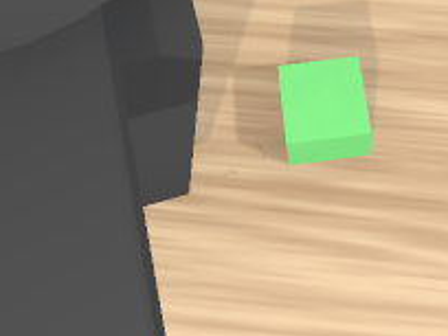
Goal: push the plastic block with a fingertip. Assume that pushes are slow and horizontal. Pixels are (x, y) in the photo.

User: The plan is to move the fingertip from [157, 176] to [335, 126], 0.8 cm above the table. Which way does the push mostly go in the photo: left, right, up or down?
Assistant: right

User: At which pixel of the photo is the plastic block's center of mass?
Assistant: [324, 110]

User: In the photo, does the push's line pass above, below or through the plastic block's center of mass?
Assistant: Below it

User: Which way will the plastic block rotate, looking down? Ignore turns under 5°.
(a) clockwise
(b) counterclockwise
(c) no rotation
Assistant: b
